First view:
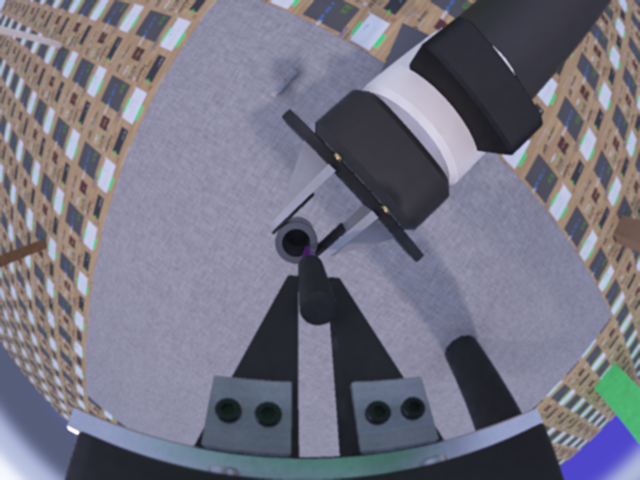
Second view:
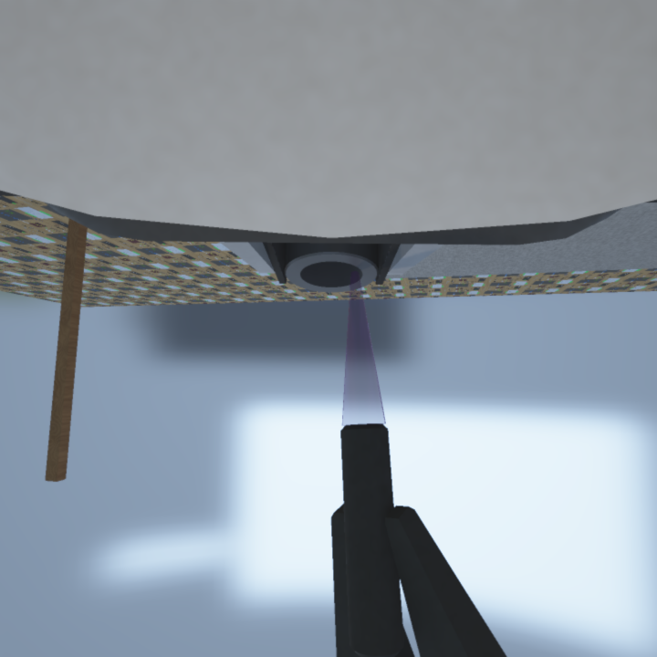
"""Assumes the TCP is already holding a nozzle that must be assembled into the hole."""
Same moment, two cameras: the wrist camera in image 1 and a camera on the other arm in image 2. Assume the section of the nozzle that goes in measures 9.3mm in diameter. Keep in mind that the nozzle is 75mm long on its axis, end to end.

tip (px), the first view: x=306, y=247
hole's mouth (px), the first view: x=296, y=243
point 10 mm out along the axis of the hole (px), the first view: x=295, y=246
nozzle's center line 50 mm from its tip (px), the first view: x=313, y=279
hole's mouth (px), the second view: x=331, y=275
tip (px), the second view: x=354, y=272
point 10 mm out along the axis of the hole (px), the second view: x=331, y=314
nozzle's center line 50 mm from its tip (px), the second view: x=368, y=503
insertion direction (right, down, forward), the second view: [0.01, -0.96, 0.29]
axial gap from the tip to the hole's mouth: 0.4 mm
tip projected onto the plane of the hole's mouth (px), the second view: x=354, y=271
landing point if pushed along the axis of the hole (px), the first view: x=306, y=247
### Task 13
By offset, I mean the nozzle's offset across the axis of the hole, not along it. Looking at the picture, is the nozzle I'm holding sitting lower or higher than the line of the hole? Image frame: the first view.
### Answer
lower
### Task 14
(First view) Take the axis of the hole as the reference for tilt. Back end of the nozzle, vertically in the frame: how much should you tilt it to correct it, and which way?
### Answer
2°, up
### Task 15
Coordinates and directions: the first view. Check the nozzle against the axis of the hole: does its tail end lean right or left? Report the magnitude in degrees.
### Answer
right, 1 degree
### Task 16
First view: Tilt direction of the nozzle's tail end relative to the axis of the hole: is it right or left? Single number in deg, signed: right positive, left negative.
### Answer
+1
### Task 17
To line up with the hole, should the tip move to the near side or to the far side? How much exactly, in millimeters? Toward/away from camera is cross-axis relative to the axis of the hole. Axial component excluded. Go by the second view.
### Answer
far side, 2.2 mm
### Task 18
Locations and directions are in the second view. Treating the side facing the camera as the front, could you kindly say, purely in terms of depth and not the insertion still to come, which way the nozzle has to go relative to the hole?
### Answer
Toward the back
